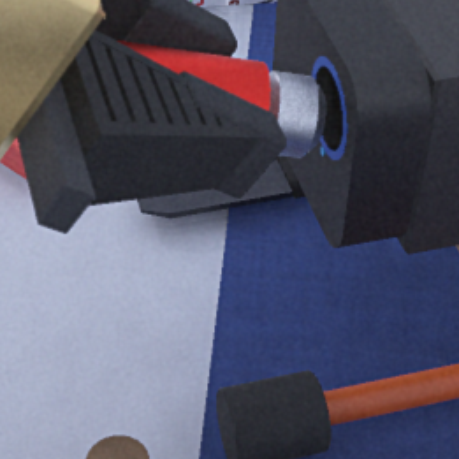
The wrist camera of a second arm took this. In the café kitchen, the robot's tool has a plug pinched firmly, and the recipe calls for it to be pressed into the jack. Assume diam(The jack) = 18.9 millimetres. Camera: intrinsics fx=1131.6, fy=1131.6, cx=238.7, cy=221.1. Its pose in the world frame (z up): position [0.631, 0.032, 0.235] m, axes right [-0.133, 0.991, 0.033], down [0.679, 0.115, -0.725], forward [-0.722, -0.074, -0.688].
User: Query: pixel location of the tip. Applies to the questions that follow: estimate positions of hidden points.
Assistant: (316, 118)
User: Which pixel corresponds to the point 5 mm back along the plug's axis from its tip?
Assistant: (294, 115)
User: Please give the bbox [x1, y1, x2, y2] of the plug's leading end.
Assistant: [306, 90, 326, 147]
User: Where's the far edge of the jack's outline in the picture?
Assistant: (315, 110)
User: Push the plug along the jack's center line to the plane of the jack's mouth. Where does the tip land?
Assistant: (327, 117)
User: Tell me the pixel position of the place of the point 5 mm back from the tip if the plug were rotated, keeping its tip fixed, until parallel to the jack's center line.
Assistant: (294, 122)
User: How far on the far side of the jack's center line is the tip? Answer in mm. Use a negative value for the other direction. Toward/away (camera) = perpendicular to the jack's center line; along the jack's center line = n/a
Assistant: 1.5
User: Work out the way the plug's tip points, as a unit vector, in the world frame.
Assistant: [-0.24, 0.95, -0.22]
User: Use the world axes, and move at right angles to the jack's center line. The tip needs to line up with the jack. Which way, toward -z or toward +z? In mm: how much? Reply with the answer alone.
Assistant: +z, 2.4 mm
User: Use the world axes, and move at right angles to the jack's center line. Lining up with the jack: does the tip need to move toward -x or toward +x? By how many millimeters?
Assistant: 0.0 mm
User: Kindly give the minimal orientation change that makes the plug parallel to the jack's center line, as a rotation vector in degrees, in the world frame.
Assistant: [12, 5, 9]
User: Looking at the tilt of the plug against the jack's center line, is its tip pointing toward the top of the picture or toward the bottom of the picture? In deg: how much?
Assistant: Down, 16 degrees
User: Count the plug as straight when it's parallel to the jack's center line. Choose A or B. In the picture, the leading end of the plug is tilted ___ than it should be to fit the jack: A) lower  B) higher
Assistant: A
